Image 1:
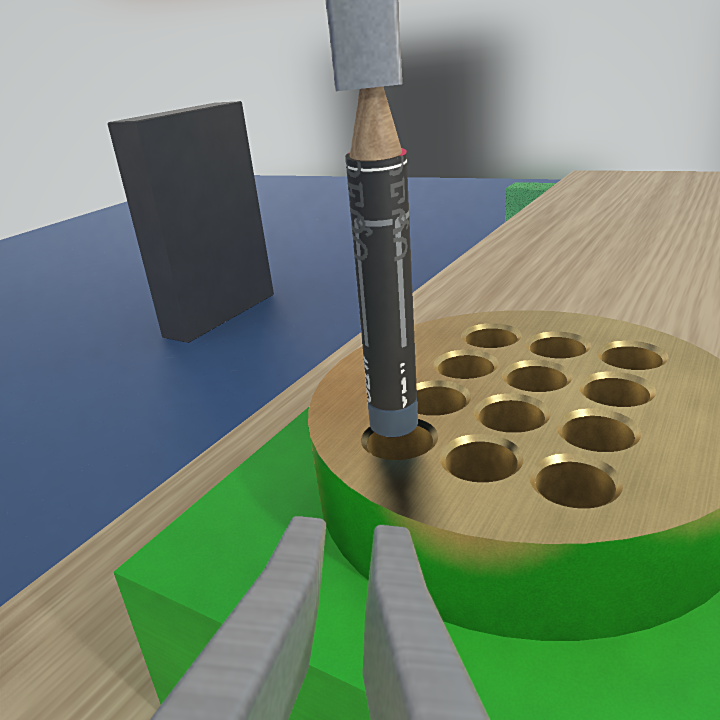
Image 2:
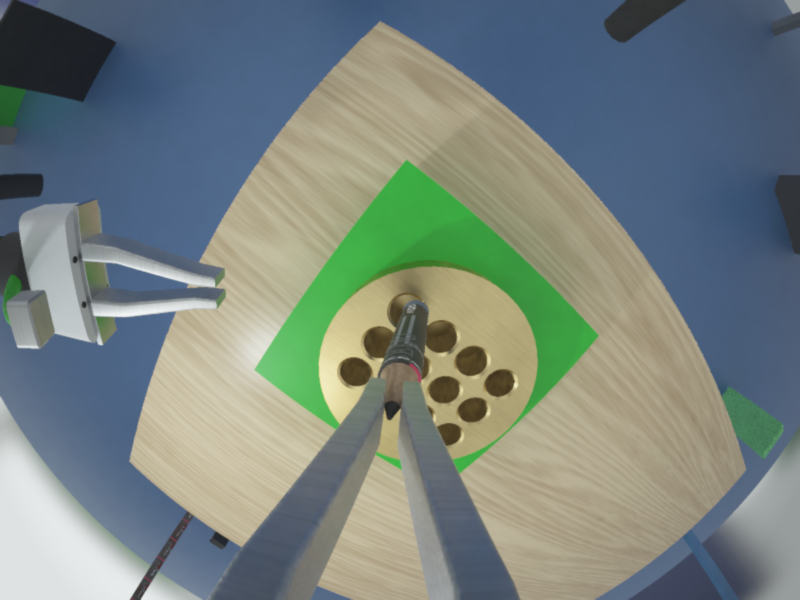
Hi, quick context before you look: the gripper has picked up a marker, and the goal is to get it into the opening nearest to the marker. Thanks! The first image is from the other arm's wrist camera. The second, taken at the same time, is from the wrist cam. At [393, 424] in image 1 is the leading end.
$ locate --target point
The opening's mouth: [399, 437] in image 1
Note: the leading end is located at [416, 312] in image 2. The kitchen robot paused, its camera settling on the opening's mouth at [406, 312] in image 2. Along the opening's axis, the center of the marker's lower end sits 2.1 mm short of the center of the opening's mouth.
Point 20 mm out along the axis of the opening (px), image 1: [395, 391]
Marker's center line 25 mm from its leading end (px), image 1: [390, 368]
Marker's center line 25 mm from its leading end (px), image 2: [413, 323]
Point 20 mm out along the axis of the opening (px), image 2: [406, 320]
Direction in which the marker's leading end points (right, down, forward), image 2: [0.12, -0.24, 0.96]
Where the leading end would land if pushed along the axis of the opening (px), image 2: [416, 311]
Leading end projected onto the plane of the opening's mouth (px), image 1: [394, 428]

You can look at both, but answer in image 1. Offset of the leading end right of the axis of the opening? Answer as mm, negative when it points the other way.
-1.6

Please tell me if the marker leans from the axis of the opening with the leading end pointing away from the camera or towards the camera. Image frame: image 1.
Away

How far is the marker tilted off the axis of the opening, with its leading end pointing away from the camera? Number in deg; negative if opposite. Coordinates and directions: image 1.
5

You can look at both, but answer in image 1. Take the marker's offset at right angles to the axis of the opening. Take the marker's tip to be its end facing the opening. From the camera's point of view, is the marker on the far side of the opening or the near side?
The far side

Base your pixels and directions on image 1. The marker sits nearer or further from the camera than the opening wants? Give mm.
Further, 6.4 mm.

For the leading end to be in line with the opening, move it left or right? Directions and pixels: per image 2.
Left
